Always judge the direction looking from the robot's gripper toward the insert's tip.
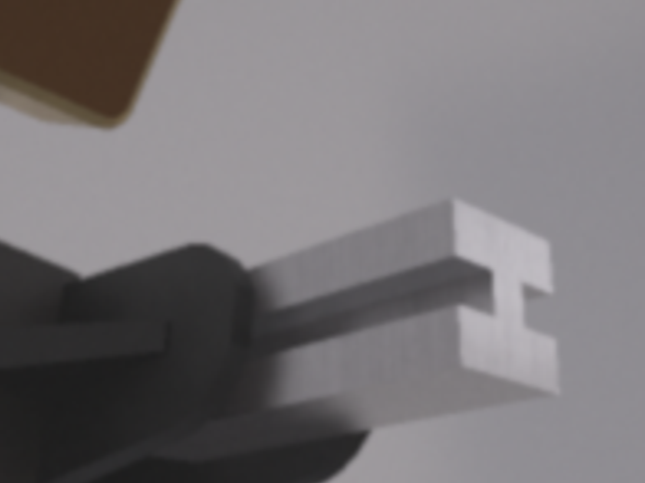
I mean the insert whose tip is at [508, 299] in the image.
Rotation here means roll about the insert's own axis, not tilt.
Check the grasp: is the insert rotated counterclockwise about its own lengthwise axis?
No
